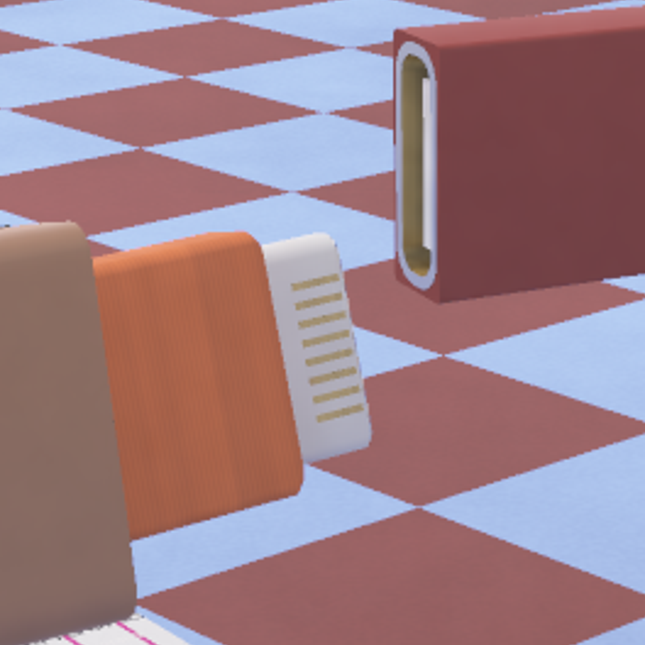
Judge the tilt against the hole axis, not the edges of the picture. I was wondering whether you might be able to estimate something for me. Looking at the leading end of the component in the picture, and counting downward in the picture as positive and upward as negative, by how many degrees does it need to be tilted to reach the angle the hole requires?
+5°
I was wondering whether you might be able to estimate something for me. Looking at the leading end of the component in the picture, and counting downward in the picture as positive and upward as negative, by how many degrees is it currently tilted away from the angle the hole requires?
-5°
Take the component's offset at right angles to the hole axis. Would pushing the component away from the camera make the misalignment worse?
Yes
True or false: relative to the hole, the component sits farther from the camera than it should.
True
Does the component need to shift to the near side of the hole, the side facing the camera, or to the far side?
near
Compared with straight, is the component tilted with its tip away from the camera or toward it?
It's tilted with its tip away from the camera.
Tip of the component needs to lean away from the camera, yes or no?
No
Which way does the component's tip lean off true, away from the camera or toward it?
Away
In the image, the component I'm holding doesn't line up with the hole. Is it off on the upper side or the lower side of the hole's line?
lower
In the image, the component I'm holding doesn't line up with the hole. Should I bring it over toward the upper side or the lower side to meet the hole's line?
upper
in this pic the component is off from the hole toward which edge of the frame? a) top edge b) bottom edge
b
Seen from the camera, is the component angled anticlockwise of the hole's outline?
Yes
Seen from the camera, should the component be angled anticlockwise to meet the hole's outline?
No
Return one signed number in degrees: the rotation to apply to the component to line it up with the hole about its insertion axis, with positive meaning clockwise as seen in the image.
14
